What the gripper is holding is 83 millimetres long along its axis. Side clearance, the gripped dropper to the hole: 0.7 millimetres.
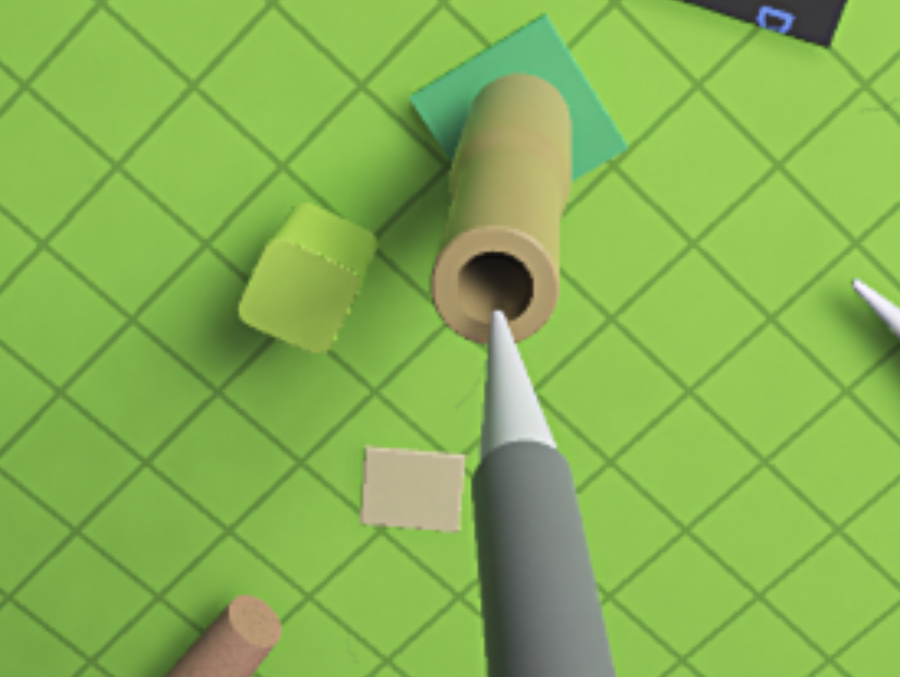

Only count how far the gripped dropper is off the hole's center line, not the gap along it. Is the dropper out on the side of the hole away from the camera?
Yes
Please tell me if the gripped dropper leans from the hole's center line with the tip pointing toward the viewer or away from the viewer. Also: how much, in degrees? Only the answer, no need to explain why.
toward, 3°
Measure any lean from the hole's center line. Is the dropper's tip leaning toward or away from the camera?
It's leaning toward the camera.
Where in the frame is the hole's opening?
[494, 288]
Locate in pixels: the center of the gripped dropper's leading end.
[496, 316]
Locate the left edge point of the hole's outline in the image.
[455, 282]
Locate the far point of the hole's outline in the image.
[489, 324]
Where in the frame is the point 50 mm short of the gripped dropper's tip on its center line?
[537, 584]
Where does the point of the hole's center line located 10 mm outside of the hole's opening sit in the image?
[489, 320]
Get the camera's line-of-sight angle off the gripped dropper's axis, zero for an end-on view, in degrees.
29°
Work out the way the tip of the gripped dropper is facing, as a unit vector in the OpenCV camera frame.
[-0.13, -0.32, 0.94]
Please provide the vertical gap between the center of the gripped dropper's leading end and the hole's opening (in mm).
2.1 mm
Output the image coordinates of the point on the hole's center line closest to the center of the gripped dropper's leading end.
[493, 294]
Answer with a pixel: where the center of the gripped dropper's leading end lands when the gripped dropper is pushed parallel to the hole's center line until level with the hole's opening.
[497, 310]
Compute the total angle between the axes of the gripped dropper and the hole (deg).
9°
